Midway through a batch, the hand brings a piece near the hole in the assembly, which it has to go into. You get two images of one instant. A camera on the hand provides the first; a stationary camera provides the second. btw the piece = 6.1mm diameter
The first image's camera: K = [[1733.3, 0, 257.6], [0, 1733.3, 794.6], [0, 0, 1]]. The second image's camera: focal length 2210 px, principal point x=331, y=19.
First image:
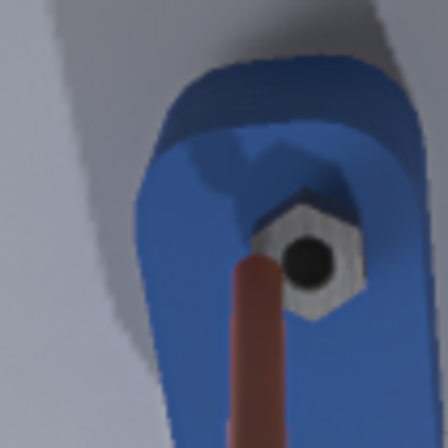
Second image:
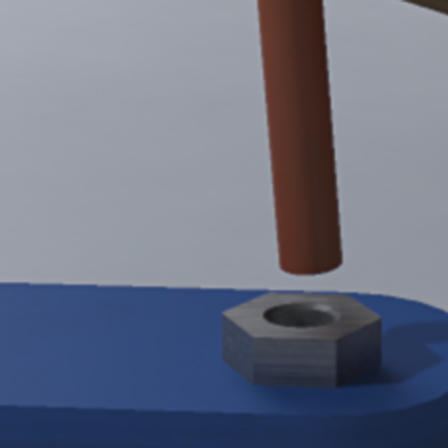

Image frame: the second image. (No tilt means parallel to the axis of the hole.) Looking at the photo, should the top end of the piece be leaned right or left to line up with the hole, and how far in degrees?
Right, 4.3°
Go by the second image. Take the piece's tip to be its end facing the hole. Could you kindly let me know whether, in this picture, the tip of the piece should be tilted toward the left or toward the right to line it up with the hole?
The tip should be tilted toward the left.
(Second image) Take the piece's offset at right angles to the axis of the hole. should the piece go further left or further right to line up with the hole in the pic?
further left
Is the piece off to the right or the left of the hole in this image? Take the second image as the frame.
The right
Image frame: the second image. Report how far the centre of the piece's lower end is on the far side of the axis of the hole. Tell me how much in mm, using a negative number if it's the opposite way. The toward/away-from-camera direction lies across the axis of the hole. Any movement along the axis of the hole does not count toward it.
+6
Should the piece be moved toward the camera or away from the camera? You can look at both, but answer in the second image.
toward the camera
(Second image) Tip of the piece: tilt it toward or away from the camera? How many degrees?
Toward, 5.0°
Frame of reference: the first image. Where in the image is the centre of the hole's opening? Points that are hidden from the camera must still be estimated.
x=308, y=263
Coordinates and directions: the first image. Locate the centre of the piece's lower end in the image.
x=258, y=277
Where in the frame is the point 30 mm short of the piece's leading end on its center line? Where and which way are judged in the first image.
x=258, y=421
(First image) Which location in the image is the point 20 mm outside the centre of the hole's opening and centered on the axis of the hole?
x=293, y=345
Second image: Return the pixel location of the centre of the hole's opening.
x=301, y=315
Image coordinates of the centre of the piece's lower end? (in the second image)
x=311, y=263
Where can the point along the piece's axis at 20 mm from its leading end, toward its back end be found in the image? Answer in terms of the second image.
x=294, y=60
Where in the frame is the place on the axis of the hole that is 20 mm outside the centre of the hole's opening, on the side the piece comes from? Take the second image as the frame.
x=301, y=103
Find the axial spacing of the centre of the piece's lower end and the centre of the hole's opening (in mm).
3 mm
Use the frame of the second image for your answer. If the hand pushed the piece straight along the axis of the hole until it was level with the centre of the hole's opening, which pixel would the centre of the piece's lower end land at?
x=311, y=296
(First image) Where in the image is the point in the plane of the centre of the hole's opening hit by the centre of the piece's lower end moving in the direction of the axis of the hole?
x=260, y=264
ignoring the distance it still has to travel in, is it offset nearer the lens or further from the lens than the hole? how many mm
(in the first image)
further from the lens, 1 mm
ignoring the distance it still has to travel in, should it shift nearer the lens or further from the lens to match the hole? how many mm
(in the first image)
nearer the lens, 1 mm
